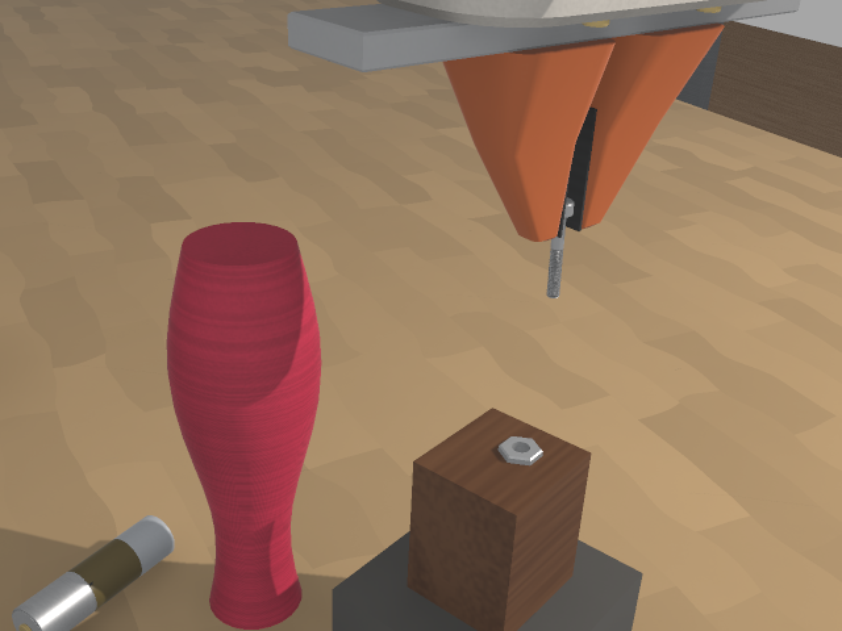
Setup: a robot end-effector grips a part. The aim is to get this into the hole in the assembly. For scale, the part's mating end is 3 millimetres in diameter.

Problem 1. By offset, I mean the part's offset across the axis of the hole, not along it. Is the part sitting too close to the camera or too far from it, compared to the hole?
Too far
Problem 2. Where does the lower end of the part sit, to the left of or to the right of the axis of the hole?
right
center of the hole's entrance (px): (520, 447)
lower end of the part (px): (552, 295)
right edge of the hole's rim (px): (530, 448)
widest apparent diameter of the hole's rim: 19 px
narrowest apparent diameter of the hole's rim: 10 px
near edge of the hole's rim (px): (520, 452)
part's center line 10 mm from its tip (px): (556, 256)
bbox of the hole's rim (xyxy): [511, 441, 530, 452]
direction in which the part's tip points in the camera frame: [-0.01, 0.88, 0.48]
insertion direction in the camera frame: [-0.05, 0.89, 0.45]
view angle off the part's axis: 63°
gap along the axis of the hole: 37.2 mm
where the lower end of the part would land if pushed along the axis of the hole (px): (536, 431)
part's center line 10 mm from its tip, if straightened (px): (557, 255)
